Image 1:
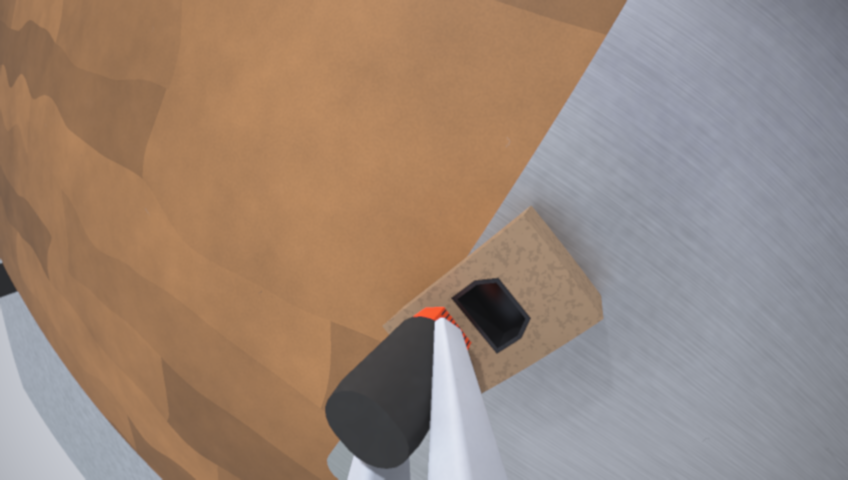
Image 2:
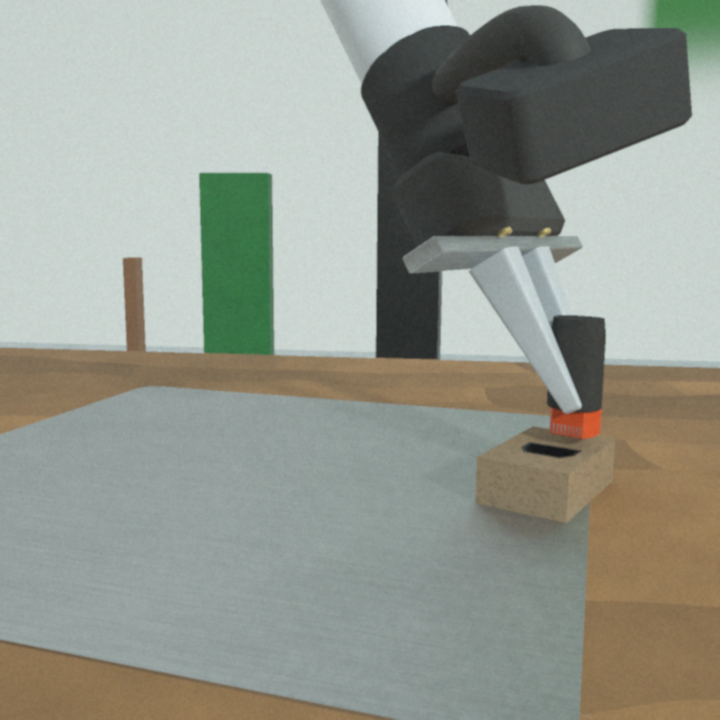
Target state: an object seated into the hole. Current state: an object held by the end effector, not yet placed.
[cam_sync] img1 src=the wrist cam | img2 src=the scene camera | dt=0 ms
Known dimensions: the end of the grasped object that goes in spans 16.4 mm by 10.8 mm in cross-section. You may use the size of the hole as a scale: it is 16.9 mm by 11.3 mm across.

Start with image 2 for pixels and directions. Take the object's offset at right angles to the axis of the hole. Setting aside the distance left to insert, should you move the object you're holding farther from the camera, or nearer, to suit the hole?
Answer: Nearer

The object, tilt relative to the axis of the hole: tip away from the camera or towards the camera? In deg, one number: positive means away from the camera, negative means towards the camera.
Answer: 0

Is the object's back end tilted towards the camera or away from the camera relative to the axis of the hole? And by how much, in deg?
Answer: 0 deg

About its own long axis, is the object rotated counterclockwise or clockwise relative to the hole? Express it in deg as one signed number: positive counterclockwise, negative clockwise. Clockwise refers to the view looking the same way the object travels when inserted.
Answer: -2

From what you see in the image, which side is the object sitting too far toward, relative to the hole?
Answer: The right
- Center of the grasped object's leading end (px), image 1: [442, 334]
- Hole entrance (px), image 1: [494, 312]
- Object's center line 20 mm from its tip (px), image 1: [412, 372]
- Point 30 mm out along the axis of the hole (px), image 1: [461, 372]
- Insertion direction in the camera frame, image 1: [0.36, -0.22, 0.91]
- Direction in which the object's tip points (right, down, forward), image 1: [0.36, -0.22, 0.91]
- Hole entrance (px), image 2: [548, 450]
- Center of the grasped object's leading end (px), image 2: [572, 433]
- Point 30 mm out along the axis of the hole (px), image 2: [552, 366]
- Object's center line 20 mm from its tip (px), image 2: [575, 378]
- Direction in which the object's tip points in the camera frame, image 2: [-0.01, 0.99, 0.17]
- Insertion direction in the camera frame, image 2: [-0.01, 0.99, 0.17]
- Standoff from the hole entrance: 3.9 mm
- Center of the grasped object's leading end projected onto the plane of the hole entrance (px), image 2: [571, 443]
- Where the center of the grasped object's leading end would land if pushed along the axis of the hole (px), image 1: [447, 328]
